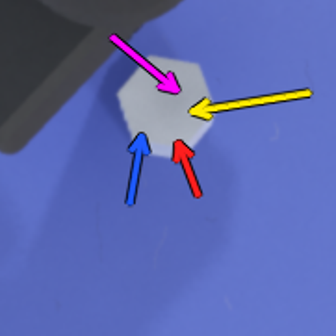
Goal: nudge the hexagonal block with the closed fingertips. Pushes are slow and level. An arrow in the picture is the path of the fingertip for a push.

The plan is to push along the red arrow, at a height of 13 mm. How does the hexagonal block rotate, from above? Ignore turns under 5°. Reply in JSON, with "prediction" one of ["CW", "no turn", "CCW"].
{"prediction": "no turn"}
